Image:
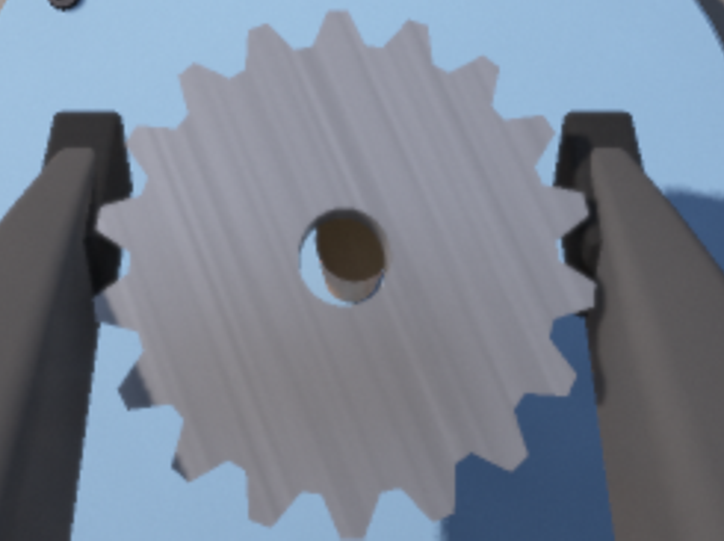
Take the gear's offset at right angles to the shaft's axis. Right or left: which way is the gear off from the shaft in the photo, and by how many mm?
Left, 1 mm
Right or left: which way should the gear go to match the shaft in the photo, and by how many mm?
Right, 1 mm
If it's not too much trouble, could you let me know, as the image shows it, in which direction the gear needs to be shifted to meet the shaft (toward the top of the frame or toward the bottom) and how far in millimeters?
Toward the top of the frame, 2 mm
